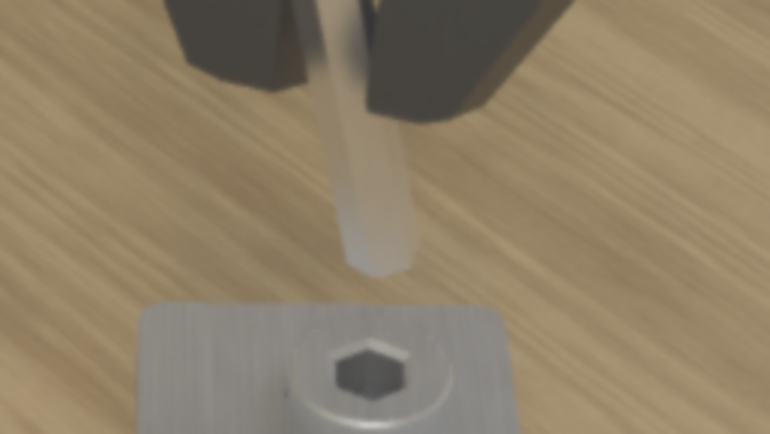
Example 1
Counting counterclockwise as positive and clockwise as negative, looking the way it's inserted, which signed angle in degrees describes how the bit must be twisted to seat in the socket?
19°
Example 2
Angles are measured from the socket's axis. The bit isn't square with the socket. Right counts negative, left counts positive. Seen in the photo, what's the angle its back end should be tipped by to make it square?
-13°
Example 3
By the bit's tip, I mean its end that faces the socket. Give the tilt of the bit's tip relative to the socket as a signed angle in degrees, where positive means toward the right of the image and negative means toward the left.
+13°
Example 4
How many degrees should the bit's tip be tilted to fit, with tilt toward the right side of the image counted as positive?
-13°
